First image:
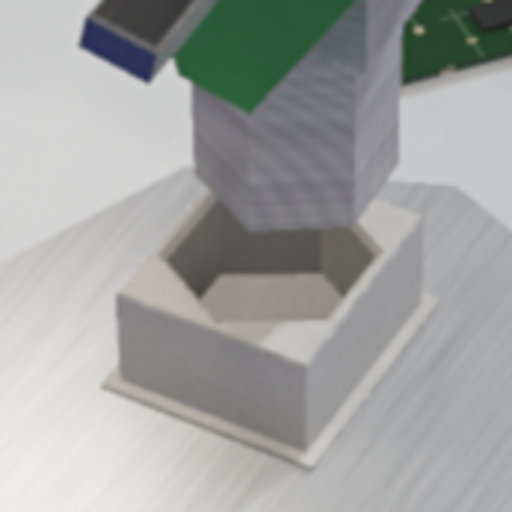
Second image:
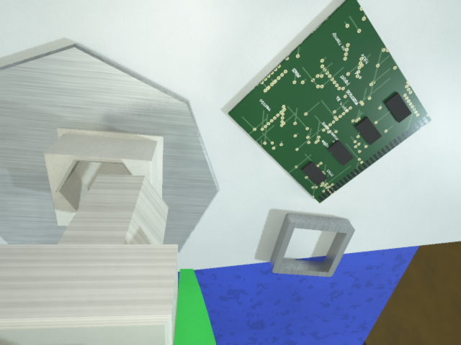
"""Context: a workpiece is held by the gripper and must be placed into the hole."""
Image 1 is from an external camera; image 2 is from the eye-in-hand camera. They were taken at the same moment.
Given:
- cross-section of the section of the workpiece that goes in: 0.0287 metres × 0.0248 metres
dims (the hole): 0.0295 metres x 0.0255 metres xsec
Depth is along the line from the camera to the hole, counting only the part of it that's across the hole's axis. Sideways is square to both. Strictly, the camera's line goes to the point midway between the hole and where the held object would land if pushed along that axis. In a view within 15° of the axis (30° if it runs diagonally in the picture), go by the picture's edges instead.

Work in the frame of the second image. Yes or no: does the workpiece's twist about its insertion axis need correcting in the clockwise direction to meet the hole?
Yes
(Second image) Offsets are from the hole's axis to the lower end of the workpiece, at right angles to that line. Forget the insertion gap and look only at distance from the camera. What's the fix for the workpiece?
Move it away from the camera.
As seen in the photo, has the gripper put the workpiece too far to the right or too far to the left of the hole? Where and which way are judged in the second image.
It has put it too far to the right.
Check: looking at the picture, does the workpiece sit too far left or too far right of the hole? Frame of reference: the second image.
Too far right
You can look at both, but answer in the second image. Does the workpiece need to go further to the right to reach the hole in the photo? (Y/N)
N
